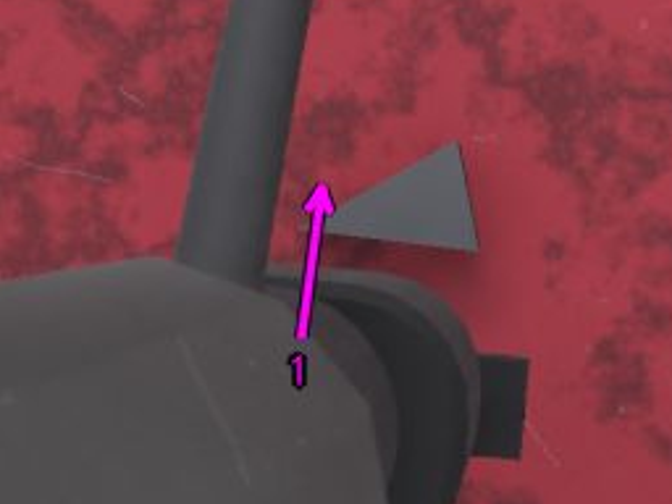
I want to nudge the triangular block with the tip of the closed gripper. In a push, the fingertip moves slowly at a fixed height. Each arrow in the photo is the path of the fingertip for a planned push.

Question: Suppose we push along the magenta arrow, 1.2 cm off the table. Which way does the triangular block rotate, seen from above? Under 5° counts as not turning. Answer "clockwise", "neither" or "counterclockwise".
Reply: clockwise
